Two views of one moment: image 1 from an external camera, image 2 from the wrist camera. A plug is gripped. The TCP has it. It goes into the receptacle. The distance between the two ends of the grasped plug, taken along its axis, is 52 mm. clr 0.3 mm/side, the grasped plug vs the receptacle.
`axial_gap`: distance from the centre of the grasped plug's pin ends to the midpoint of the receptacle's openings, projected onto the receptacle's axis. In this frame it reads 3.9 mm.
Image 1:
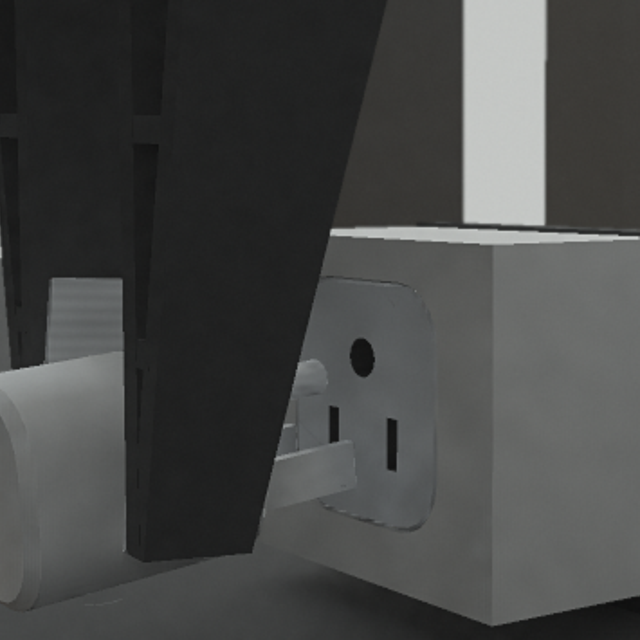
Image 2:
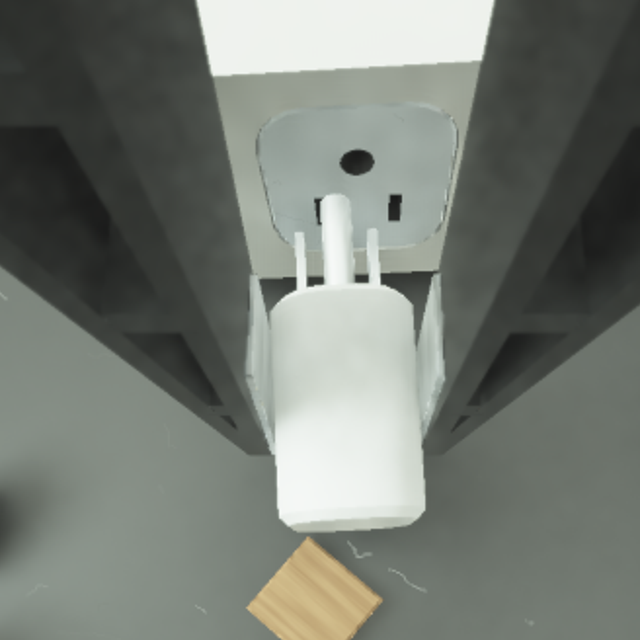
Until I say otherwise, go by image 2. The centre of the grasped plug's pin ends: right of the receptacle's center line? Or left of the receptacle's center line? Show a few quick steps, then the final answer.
Tip at [335, 221], receptacle at [357, 189]
Gap along the axis ≈ 3.9 mm
Pushed straight in, it lands at [335, 201]
Its miss has a component of 23.0 px left
Scale that way ≈ 5.93 px/mm
Offset = 23.0 / 5.93 = 3.9 mm
Answer: left
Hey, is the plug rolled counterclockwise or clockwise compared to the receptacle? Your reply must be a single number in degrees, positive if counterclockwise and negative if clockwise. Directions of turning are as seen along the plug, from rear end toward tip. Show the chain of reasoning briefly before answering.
Across its tip, its midline runs from [293, 223] to [377, 219]
Matched to the receptacle, that would run from [294, 224] to [377, 218]
So it's rolled about 2° clockwise
Answer: -2
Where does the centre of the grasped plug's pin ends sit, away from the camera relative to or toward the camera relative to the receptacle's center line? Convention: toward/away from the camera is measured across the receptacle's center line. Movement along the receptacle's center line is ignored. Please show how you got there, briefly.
Image 2: tip at [335, 221], receptacle at [357, 189]
Image 1: tip at [321, 417], receptacle at [362, 400]
Let g be the gap along the axis, d the offset away from image 2's camera, and s the offset to the right in image 2
s ≈ -3.9 mm
In image 2 it looks 4.7 mm out along the axis: 0.78 g + 0.62 d + 0.01 s = 4.7
In image 1 it looks 1.8 mm across the axis (down is positive): 0.98 d + 0.2 s = 1.8
Solving: g = 4.0 mm, d = 2.6 mm
Answer: away
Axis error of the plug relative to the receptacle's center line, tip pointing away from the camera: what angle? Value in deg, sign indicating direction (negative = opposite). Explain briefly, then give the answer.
If it were straight, the plug would be seen about 54° from end-on
It's seen about 59° from end-on
Its rear end leans 59 - 54 = 5° away from the camera, so its tip points toward the camera
Answer: -5
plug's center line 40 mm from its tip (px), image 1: [68, 476]
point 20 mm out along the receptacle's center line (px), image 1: [240, 412]
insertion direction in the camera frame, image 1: [0.85, -0.01, 0.52]
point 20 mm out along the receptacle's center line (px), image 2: [361, 300]
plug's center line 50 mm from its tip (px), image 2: [351, 514]
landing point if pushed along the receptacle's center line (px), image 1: [344, 415]
